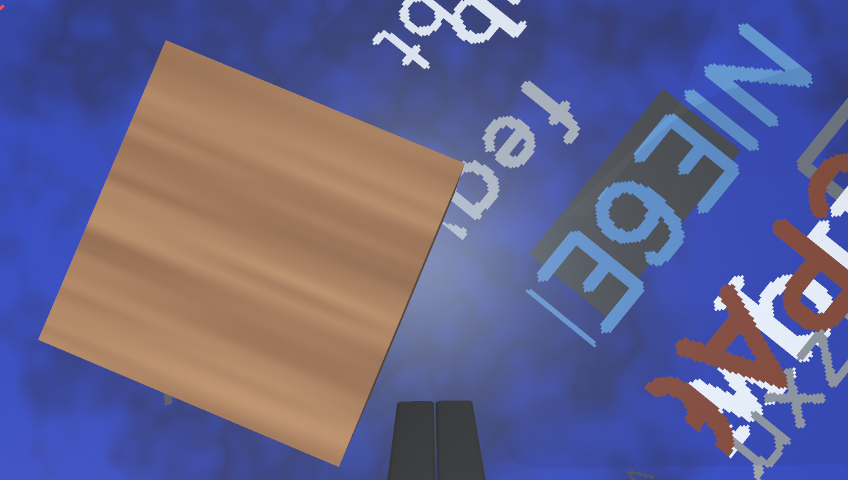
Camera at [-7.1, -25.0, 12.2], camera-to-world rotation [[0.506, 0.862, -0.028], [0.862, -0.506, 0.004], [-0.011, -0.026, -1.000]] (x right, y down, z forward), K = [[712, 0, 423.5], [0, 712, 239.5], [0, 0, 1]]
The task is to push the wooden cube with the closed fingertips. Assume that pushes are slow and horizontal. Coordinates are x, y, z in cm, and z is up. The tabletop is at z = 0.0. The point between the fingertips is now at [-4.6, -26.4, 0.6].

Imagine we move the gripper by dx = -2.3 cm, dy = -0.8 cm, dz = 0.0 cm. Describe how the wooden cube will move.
It slides, and turns clockwise by about 20° (seen from above).
